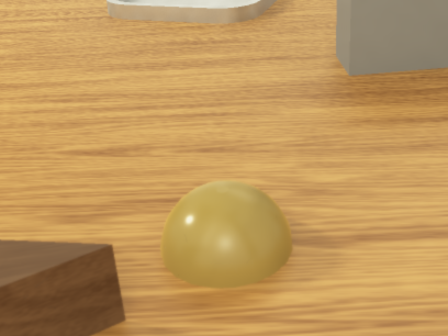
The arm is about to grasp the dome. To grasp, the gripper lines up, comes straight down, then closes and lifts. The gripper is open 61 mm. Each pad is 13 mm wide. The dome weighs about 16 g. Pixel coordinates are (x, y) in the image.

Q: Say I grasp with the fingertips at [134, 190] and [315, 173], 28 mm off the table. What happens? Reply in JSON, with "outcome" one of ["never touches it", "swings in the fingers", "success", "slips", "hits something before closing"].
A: {"outcome": "never touches it"}
